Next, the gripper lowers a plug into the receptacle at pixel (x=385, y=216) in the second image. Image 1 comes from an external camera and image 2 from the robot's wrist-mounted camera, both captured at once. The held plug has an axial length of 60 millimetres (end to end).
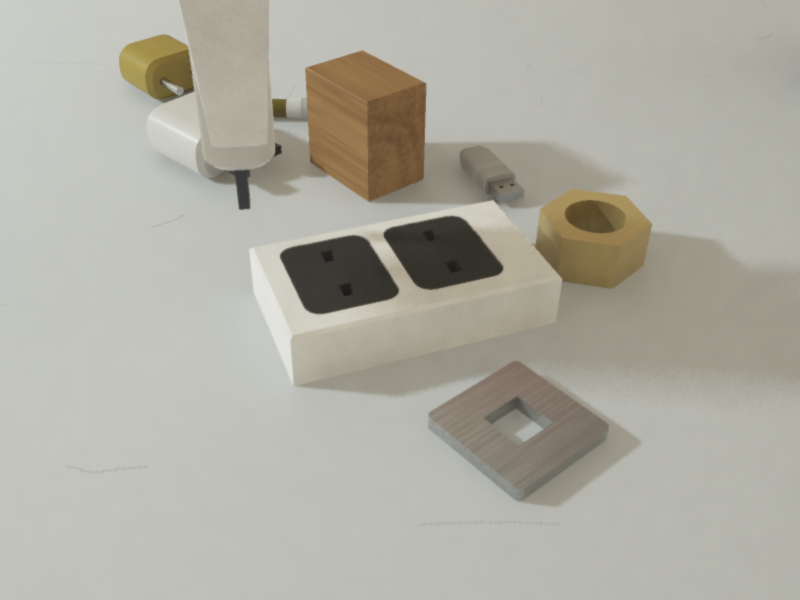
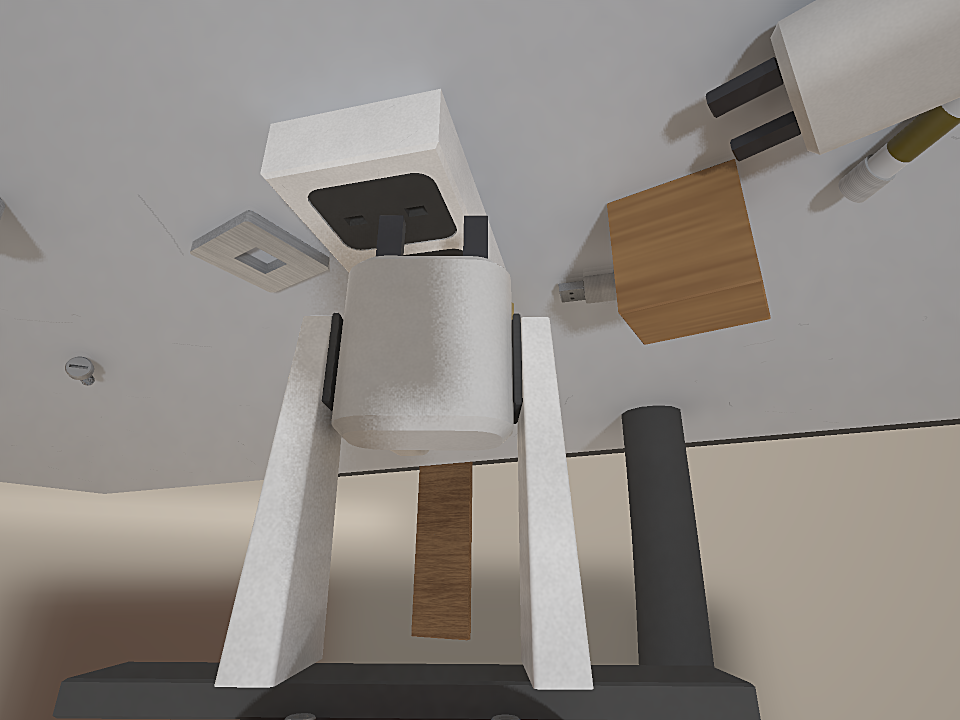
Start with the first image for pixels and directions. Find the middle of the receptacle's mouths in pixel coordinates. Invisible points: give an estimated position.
[337, 272]
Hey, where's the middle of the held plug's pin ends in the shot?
[244, 189]
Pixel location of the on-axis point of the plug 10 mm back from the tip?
[242, 165]
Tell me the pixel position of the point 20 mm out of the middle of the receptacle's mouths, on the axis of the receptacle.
[336, 225]
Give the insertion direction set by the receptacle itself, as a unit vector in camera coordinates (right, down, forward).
[-0.01, 0.79, 0.61]
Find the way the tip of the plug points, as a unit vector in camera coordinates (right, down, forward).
[-0.01, 0.79, 0.61]
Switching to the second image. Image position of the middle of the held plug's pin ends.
[434, 218]
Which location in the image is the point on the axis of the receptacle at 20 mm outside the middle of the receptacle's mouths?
[381, 266]
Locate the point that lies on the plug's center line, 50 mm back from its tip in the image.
[425, 399]
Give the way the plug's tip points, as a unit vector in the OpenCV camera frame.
[0.01, -0.93, 0.37]
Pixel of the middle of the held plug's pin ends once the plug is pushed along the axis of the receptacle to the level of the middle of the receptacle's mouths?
[437, 146]
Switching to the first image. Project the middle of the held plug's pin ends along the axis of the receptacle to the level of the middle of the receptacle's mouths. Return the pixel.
[250, 246]
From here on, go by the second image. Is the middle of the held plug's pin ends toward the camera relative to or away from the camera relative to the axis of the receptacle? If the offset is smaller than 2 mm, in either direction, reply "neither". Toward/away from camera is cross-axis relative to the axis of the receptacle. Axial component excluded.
toward
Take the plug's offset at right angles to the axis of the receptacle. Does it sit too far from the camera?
No.
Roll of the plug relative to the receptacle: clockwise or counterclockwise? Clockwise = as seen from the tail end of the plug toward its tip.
clockwise
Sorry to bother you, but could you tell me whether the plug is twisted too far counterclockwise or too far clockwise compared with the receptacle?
Clockwise
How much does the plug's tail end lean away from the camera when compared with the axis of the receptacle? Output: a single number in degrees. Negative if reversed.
0.0
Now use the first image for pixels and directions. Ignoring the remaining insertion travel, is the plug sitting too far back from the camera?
Yes.
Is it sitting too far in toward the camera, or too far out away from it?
Too far out away from it
